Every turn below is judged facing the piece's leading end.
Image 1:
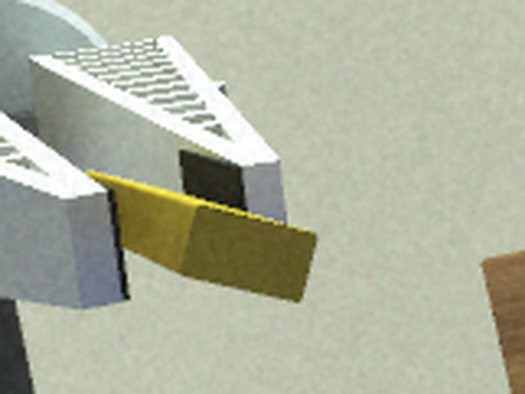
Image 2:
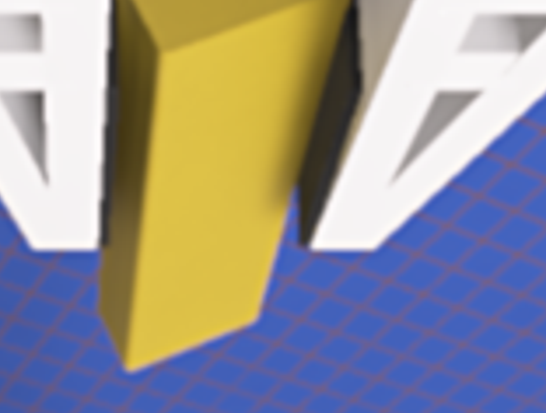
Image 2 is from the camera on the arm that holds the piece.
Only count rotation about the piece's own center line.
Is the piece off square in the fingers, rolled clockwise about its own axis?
yes
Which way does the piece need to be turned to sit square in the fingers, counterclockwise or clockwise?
counterclockwise
